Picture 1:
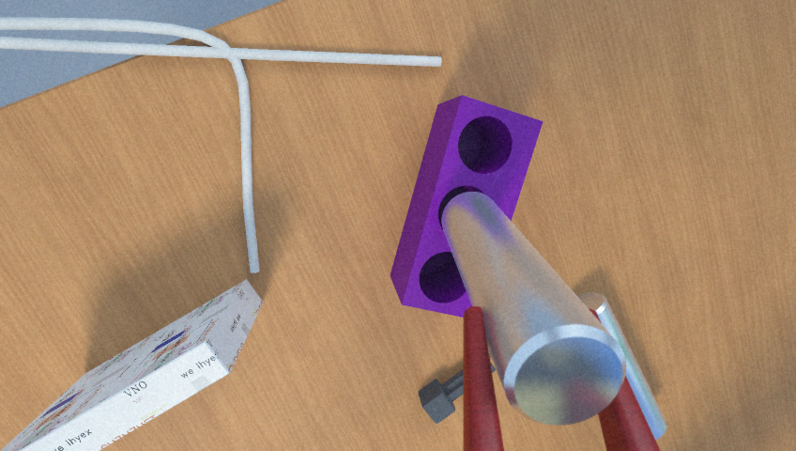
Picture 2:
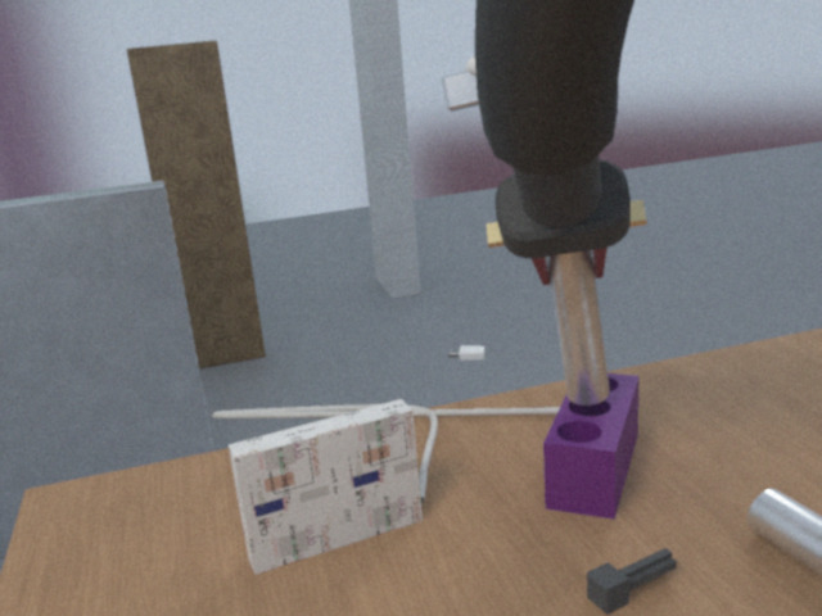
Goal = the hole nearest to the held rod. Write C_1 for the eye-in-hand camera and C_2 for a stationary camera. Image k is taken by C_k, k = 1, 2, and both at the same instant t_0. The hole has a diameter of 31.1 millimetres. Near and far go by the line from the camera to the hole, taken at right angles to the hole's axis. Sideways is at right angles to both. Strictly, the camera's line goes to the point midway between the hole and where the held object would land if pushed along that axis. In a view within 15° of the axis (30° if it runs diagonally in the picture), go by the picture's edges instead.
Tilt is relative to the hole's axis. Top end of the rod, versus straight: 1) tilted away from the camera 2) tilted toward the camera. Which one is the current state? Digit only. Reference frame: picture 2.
2
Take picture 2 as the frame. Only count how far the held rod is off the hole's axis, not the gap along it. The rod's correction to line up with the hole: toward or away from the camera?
Away
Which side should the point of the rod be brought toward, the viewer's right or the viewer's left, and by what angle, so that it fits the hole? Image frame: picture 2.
The viewer's left, 6°
